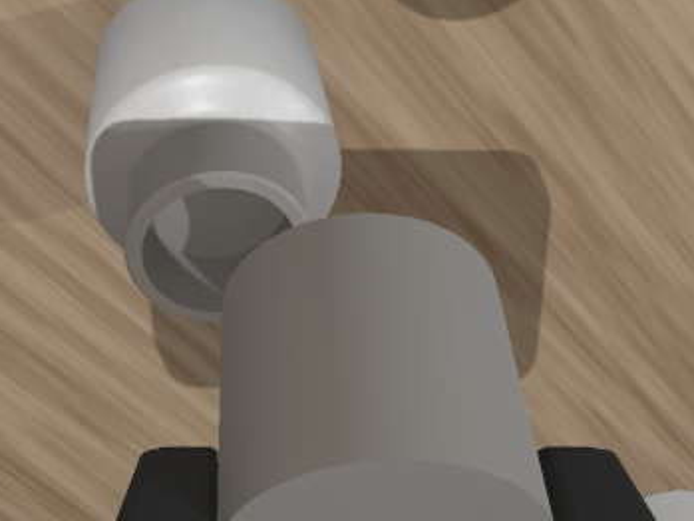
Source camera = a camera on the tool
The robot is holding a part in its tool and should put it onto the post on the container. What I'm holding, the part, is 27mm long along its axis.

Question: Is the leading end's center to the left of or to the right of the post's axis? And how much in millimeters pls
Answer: 14.7 mm right
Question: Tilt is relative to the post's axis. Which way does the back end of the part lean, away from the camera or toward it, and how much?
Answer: Away from the camera, 8 degrees.
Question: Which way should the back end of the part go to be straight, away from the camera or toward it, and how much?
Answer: Toward the camera, 8 degrees.
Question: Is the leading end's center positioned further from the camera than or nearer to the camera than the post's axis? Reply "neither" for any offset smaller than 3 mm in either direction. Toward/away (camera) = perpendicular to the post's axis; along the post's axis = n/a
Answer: nearer
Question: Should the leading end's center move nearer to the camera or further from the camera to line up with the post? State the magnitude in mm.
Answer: 4.0 mm further
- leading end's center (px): (358,308)
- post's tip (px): (220,252)
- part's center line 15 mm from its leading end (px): (372,433)
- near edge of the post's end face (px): (205,177)
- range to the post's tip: 13.5 cm
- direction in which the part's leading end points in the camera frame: [-0.01, -0.60, 0.80]
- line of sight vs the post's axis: 39 degrees
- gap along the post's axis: 17.8 mm
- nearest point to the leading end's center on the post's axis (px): (228,356)
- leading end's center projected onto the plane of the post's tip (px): (334,207)
